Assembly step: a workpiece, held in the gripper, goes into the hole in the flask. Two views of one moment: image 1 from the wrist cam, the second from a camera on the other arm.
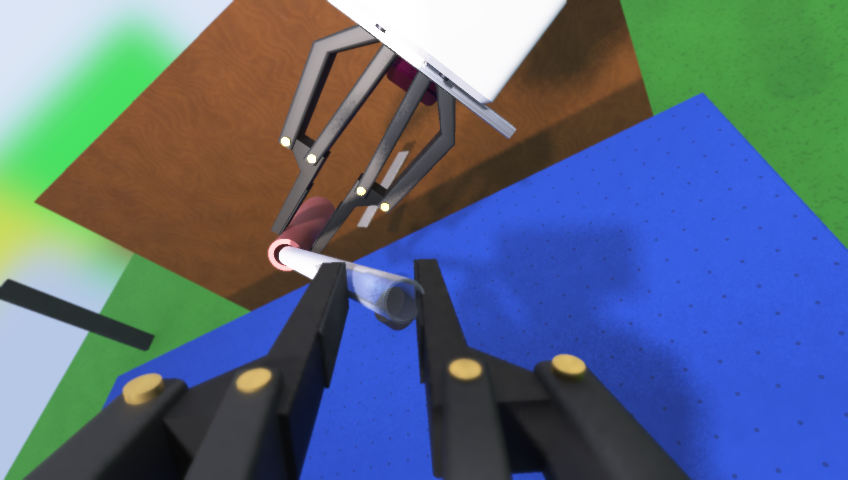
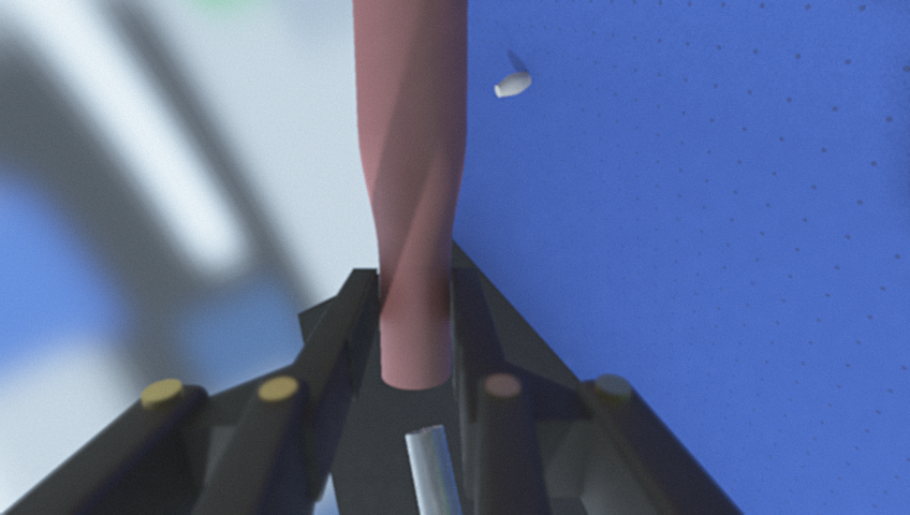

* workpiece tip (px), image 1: (289, 255)
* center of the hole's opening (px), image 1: (285, 254)
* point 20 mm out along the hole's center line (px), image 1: (274, 268)
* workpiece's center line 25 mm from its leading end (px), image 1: (299, 259)
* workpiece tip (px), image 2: (424, 430)
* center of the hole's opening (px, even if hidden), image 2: (416, 373)
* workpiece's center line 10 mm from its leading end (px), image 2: (432, 471)
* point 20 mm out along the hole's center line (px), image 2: (417, 441)
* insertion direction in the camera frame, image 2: [0.00, -0.98, -0.18]
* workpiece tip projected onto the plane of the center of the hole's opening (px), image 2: (423, 384)
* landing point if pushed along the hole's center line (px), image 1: (295, 247)
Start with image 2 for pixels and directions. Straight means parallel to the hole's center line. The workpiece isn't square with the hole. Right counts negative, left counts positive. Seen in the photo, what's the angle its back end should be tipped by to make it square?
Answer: 11°
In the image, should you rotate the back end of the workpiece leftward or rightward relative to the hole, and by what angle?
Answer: Leftward, 11°
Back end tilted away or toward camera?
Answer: toward
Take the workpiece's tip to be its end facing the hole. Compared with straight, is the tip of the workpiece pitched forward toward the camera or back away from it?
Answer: The tip is pitched back away from the camera.
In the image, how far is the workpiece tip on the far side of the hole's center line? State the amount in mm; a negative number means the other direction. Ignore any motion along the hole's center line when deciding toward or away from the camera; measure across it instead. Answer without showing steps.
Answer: -7
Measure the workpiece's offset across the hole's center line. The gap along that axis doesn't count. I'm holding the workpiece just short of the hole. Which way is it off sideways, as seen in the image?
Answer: Right.
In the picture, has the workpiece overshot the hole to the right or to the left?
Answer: It has overshot to the right.
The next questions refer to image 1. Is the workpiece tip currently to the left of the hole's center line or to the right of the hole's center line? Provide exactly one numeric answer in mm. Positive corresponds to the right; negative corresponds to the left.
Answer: 5
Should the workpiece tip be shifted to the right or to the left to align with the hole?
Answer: left
